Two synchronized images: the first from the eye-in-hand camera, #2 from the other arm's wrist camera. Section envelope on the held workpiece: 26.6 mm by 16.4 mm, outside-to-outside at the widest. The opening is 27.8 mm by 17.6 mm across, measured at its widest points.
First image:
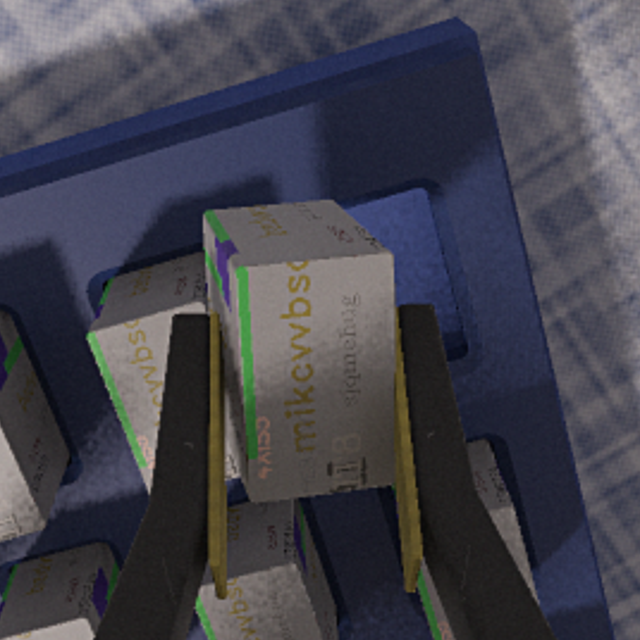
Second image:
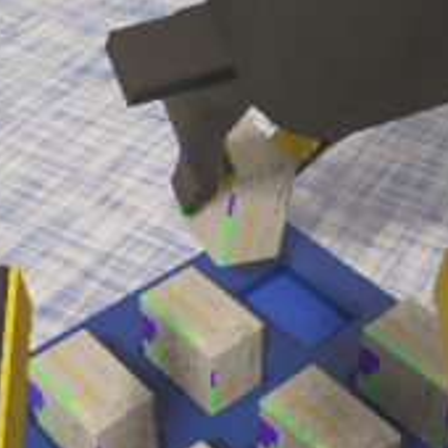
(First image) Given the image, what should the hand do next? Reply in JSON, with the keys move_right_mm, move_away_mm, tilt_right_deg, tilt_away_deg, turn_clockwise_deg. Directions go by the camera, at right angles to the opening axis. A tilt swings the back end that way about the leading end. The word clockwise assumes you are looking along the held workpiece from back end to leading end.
{"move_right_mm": 16.0, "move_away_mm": 10.0, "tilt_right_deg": -11, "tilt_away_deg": 1, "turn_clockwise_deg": -15}
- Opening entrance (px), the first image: (392,294)
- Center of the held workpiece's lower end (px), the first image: (274,309)
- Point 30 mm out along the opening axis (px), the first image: (418,378)
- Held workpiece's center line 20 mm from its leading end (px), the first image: (310,365)
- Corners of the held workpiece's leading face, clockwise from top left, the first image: (201,210), (335,198), (341,399), (216,414)
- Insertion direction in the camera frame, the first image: [-0.01, -0.39, 0.92]
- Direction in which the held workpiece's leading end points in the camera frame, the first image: [-0.19, -0.34, 0.92]
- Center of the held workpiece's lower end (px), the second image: (223,230)
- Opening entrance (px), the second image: (296,298)
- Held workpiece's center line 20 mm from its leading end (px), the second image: (235,159)
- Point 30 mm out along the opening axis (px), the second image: (301,210)
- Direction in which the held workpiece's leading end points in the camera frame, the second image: [-0.13, 0.78, 0.61]
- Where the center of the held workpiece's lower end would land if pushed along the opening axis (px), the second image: (224,300)
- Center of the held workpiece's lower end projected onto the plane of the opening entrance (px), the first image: (273,249)
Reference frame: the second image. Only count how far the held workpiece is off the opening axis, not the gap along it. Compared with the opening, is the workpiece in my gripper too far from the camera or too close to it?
It's too close to the camera.
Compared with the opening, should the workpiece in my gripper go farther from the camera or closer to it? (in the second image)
It should go farther from the camera.
